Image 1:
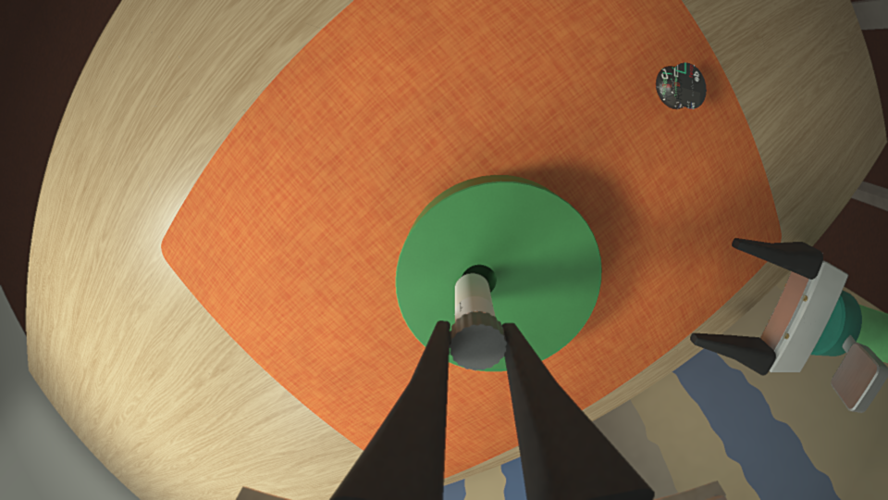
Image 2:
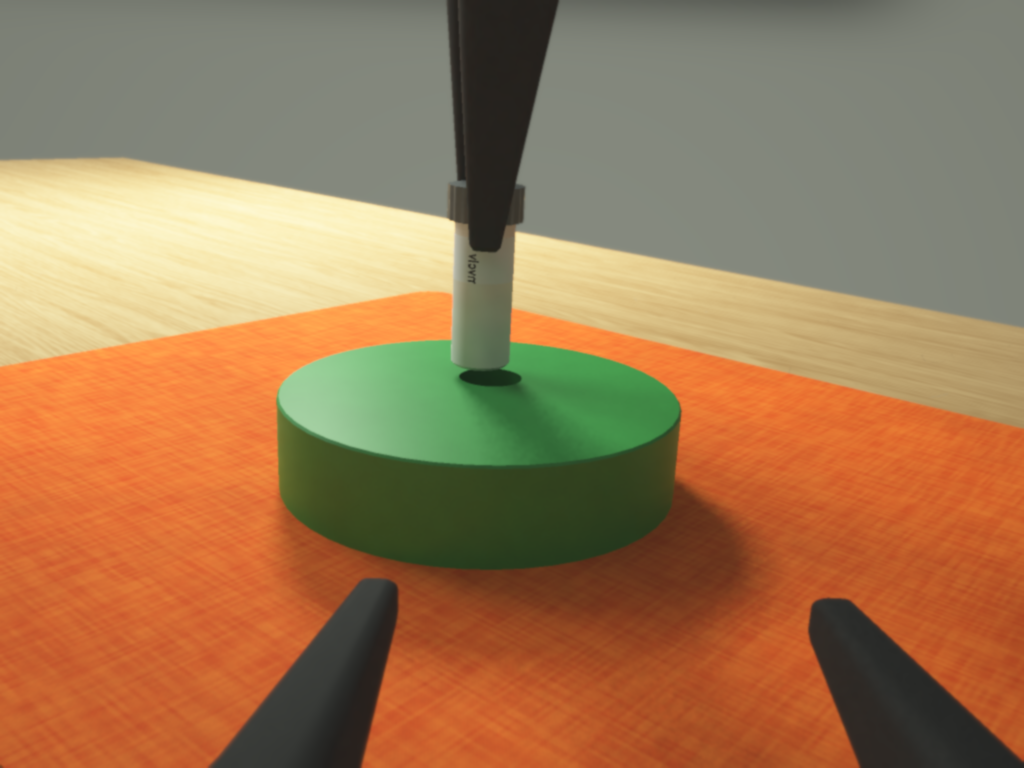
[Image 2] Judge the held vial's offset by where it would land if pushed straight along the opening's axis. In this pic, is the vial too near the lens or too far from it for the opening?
Too far
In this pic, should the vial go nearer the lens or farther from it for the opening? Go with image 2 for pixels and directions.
Nearer
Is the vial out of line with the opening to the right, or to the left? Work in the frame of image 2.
left
